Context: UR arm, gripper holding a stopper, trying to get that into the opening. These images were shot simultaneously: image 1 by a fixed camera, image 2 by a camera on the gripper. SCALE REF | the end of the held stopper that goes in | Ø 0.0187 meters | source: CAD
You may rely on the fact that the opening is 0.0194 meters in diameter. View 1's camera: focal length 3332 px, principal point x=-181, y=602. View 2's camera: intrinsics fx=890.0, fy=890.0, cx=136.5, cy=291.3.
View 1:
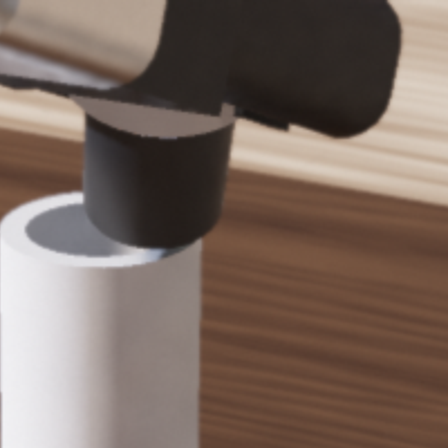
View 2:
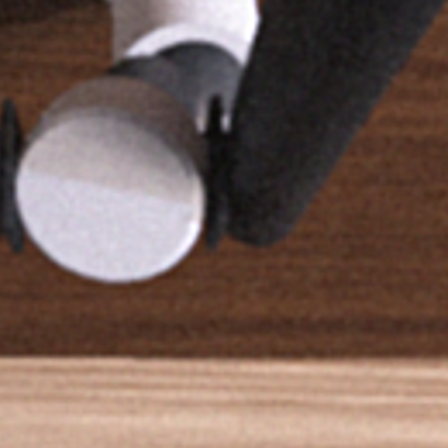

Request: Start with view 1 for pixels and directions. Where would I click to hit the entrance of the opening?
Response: x=100, y=228
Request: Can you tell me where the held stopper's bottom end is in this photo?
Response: x=153, y=200
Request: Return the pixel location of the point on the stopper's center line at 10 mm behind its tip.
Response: x=157, y=141
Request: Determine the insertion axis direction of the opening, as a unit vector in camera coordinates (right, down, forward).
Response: [0.04, 0.88, 0.47]
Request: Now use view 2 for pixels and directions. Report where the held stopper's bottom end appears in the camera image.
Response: x=147, y=106
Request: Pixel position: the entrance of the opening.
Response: x=190, y=86
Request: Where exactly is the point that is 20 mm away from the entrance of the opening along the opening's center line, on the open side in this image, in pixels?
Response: x=198, y=171
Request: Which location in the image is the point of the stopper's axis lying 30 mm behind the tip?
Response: x=110, y=187
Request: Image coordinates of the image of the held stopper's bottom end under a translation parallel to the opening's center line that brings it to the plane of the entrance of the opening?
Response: x=146, y=85
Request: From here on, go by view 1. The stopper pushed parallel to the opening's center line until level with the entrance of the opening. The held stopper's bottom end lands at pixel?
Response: x=152, y=238
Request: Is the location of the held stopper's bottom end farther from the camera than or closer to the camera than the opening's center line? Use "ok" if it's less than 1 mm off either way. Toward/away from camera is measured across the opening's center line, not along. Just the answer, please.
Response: Closer
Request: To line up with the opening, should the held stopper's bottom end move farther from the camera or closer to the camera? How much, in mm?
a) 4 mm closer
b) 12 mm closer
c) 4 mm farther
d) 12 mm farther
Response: c
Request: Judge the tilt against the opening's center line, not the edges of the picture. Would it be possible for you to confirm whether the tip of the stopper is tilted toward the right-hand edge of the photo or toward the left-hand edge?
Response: It is tilted toward the left-hand edge.
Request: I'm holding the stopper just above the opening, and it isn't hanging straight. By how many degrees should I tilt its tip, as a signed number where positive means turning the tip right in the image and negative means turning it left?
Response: 3°
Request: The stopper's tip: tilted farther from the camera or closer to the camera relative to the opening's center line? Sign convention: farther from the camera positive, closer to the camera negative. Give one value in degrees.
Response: 22
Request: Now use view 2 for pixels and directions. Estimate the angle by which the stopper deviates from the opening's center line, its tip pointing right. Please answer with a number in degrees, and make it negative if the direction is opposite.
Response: 10
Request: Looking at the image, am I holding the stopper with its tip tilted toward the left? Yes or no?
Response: No
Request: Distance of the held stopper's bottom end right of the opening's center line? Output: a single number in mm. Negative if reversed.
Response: -7
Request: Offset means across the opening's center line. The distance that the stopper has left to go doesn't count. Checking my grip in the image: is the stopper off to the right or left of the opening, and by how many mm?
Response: Left, 7 mm
